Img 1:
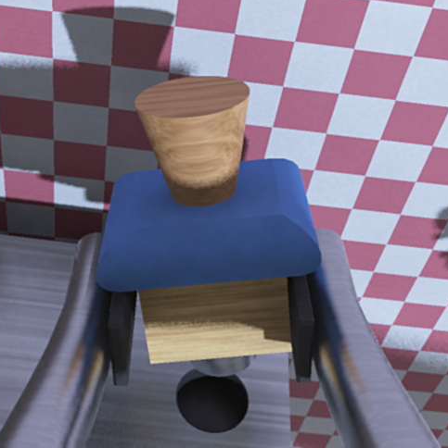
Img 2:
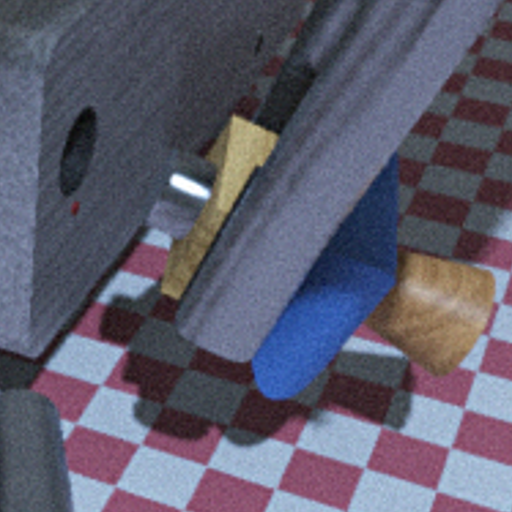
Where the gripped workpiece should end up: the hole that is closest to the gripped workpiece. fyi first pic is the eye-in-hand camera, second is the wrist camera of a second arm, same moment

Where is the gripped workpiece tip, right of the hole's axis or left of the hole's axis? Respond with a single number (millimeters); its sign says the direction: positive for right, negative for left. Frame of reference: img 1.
-0.6

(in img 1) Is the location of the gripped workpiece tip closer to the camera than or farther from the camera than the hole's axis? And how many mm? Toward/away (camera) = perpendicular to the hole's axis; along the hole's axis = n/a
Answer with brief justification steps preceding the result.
Img 1: tip at (223, 354), hole at (212, 398)
Img 2: tip at (158, 184), hole at (78, 152)
Let g be the gap along the axis, d the offset away from img 1's camera, and s the offset to the right in img 1
s ≈ -0.6 mm
In img 1 it looks 7.3 mm out along the axis: 0.48 g + 0.88 d = 7.3
In img 2 it looks 11.9 mm out along the axis: 0.95 g + 0.1 d - 0.3 s = 11.9
Solving: g = 12.2 mm, d = 1.7 mm
=> farther, 1.7 mm

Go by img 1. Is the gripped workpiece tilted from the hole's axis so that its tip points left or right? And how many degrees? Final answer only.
right, 20 degrees

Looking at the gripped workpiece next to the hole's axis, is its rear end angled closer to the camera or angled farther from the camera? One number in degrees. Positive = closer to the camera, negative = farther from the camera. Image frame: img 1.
-18
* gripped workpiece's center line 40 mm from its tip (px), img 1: (197, 138)
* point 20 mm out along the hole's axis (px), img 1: (231, 339)
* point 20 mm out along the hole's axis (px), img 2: (213, 188)
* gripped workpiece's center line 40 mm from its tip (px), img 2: (416, 303)
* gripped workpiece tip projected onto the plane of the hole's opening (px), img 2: (78, 162)
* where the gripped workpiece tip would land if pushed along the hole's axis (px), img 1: (212, 388)
